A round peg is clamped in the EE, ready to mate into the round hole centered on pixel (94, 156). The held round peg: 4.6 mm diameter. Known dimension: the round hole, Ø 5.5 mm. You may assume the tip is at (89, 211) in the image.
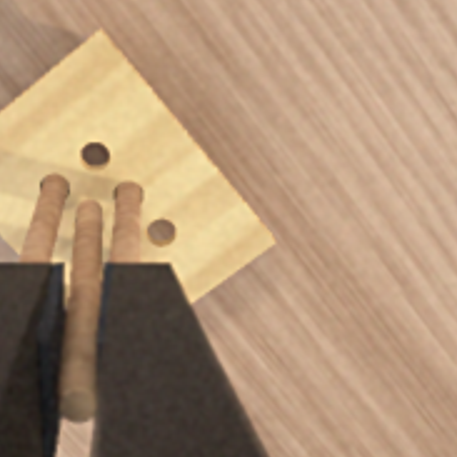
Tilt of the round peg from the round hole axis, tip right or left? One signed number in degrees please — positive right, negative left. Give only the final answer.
-2

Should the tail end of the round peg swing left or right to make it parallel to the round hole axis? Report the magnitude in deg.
Left, 2°

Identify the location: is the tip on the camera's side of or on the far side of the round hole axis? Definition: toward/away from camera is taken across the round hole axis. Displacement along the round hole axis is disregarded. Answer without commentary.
Far side

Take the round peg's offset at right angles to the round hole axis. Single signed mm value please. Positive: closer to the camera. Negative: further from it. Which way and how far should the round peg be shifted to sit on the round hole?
8.9

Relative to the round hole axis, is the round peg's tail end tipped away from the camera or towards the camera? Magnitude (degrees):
Towards, 1°

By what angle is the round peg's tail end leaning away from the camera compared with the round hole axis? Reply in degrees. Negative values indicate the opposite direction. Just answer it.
-1

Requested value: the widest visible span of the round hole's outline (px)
31 px

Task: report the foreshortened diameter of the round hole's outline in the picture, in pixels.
30 px

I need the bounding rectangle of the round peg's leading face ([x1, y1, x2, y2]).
[76, 198, 102, 223]

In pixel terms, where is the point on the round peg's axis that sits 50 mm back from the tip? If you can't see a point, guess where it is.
(81, 349)

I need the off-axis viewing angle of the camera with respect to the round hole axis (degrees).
18°

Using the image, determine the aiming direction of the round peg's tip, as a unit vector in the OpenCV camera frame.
[-0.04, -0.34, 0.94]

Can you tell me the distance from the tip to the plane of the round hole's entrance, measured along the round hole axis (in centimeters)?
0.33 cm

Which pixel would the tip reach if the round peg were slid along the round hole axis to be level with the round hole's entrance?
(90, 204)

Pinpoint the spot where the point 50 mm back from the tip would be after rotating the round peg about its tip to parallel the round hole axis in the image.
(66, 356)

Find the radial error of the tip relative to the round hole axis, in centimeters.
0.89 cm
